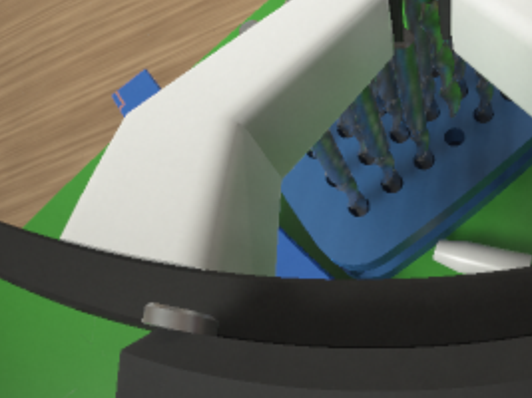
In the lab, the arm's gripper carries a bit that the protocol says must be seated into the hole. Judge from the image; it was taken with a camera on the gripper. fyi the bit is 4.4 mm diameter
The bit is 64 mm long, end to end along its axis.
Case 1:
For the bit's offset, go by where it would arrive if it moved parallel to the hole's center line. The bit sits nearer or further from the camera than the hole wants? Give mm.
Nearer, 3.0 mm.
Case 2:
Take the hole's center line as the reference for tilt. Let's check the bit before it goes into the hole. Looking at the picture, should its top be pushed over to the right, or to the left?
Right
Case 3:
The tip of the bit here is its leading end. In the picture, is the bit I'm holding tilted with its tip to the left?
No
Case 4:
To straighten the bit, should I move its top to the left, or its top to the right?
Top to the right
